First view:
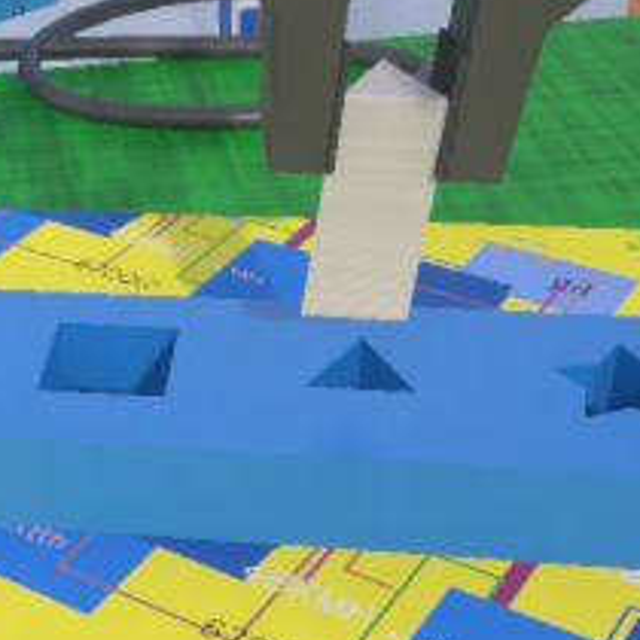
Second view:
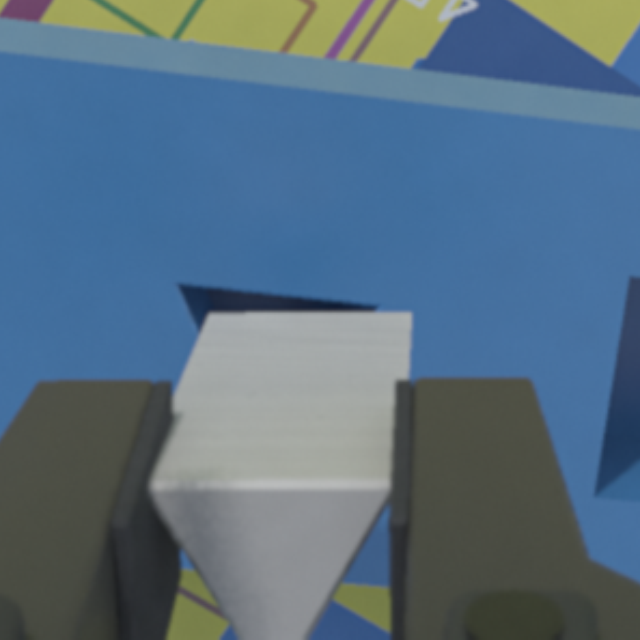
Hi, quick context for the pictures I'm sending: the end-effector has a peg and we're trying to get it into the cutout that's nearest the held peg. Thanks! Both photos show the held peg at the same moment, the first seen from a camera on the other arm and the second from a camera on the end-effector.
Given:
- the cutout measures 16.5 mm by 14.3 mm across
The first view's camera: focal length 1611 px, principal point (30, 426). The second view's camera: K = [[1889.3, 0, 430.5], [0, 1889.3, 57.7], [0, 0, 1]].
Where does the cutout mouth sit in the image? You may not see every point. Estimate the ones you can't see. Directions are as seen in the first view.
(360, 370)
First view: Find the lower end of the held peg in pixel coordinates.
(349, 303)
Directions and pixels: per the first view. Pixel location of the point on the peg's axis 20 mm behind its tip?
(373, 179)
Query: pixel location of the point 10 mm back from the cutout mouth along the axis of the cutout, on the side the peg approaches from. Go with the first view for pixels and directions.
(364, 314)
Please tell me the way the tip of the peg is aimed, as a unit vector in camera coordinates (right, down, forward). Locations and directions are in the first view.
[-0.04, 0.80, 0.60]
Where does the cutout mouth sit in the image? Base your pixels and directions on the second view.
(271, 352)
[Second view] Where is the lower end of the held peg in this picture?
(311, 367)
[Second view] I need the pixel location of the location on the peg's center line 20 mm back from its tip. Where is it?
(290, 464)
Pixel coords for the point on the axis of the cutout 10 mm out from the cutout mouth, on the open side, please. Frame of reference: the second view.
(274, 393)
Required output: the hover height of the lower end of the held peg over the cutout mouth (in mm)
13.8
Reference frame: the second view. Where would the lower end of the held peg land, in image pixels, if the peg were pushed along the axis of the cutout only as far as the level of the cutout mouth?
(305, 312)
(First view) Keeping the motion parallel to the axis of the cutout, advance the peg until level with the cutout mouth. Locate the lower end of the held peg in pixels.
(344, 383)
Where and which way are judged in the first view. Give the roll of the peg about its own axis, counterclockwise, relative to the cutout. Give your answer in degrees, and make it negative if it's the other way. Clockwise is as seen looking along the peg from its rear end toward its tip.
9
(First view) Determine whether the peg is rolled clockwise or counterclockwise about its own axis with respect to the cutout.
counterclockwise
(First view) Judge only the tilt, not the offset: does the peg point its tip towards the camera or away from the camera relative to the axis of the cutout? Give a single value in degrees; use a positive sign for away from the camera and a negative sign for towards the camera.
0
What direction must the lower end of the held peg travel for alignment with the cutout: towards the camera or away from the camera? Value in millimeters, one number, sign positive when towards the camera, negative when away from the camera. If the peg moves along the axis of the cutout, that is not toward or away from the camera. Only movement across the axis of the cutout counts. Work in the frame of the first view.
-3.7
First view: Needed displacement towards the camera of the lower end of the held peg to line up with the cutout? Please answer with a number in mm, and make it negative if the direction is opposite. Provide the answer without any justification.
-3.7
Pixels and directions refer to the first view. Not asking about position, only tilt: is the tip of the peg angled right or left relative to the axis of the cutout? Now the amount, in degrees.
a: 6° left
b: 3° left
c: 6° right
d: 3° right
a
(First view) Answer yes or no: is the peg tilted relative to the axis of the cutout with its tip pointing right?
no
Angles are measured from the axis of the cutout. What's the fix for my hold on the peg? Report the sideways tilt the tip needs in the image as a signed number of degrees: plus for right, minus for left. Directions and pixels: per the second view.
-6°
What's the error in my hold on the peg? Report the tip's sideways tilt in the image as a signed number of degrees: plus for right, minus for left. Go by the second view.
6°
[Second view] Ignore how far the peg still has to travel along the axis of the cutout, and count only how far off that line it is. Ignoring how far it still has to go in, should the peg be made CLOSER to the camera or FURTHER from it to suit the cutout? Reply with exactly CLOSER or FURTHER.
FURTHER
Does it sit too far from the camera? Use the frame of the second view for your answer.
No.
